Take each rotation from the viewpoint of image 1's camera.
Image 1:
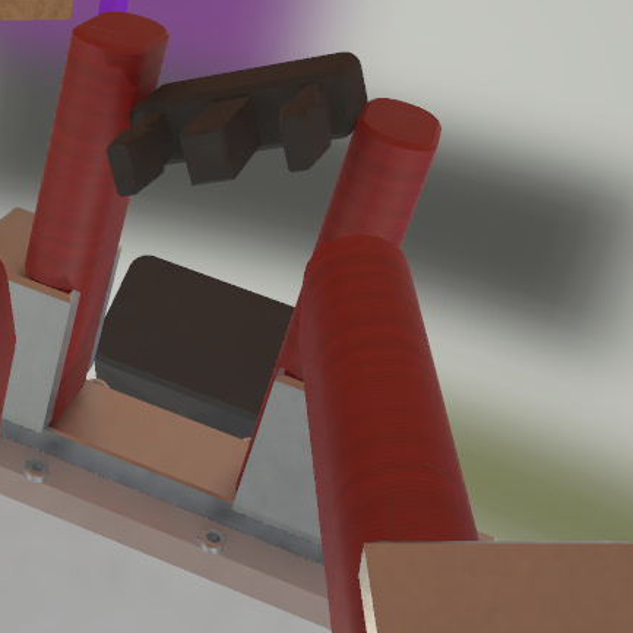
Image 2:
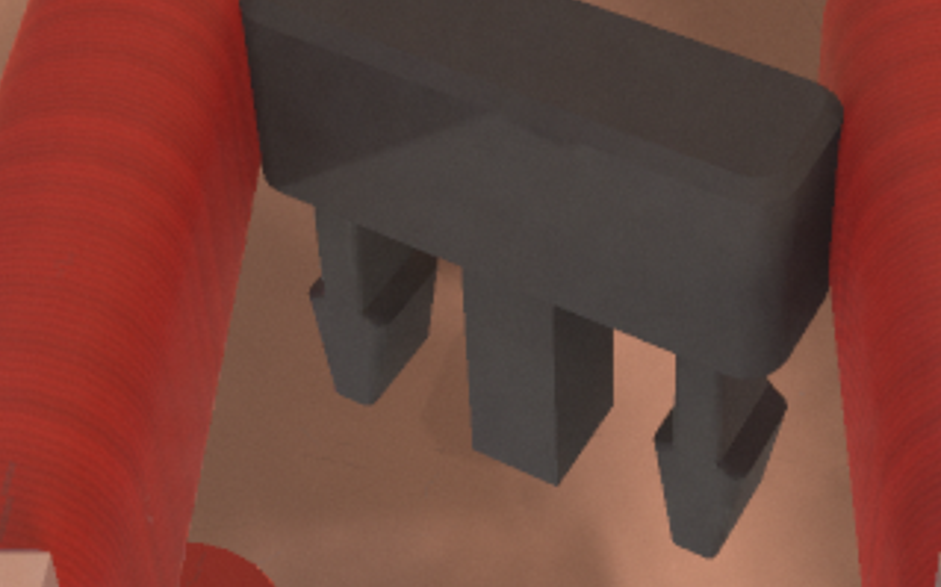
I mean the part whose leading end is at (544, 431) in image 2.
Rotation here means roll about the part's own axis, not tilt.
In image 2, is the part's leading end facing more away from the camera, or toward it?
Away
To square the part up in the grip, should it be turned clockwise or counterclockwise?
Clockwise
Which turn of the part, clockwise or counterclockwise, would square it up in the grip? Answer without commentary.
Clockwise
